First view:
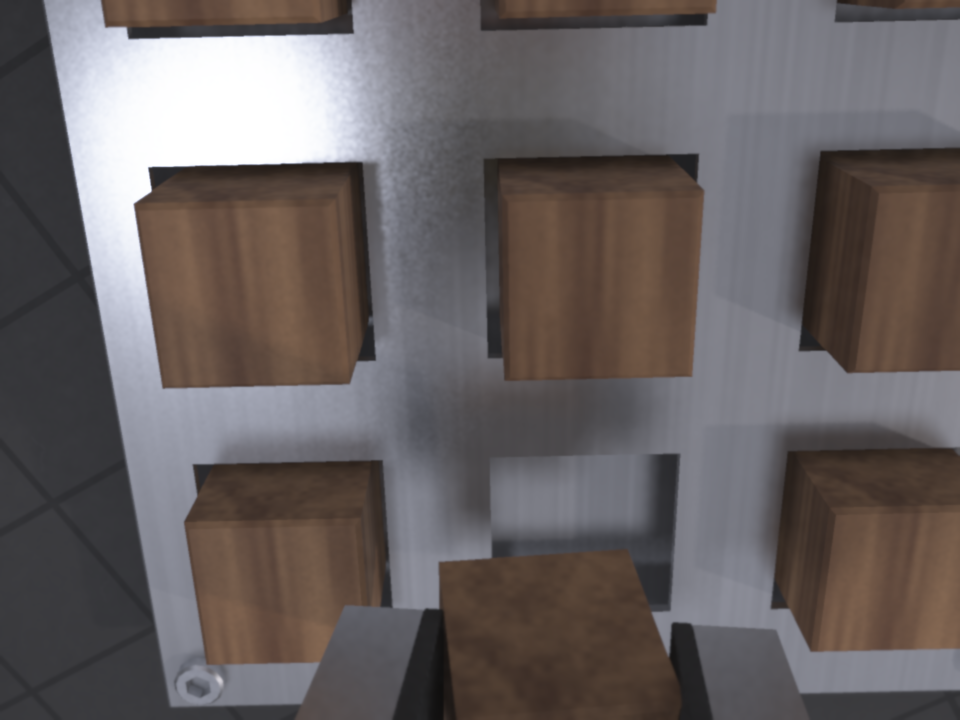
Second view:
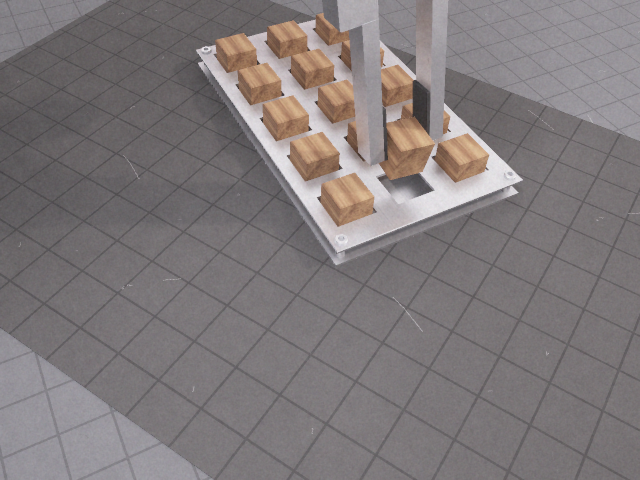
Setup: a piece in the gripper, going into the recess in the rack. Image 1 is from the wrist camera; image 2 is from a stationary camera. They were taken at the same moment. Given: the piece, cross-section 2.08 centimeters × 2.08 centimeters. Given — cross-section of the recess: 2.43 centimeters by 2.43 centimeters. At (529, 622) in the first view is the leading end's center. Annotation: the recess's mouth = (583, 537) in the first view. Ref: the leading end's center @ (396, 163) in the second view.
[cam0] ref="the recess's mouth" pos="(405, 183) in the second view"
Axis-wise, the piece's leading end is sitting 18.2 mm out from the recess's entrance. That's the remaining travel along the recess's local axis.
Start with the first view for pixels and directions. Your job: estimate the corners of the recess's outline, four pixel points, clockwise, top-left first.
(489, 457), (680, 453), (670, 611), (492, 615)
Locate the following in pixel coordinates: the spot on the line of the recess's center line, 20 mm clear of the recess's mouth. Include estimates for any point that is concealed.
(601, 634)
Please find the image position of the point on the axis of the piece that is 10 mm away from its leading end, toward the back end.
(544, 690)
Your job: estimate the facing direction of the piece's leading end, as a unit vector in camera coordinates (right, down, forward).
[-0.11, -0.48, 0.87]
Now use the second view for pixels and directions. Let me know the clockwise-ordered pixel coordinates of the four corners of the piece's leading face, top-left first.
(372, 154), (402, 147), (420, 172), (390, 179)
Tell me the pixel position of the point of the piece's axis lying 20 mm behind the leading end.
(407, 136)
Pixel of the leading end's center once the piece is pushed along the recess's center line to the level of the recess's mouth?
(392, 187)
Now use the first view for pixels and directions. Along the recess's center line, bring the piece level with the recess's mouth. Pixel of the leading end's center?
(522, 535)
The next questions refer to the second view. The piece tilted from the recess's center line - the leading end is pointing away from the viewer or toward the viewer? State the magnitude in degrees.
away, 1°
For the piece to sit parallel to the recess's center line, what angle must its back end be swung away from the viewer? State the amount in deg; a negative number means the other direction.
1
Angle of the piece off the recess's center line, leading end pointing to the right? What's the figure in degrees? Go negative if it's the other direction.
-9
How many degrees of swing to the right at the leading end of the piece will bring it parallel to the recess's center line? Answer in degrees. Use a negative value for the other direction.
9
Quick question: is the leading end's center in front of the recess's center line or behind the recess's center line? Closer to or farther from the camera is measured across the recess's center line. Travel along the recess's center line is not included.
in front
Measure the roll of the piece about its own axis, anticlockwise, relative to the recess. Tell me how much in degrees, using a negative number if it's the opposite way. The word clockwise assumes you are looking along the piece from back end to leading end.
-1
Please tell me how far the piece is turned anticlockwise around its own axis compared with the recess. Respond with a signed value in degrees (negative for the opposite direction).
-1
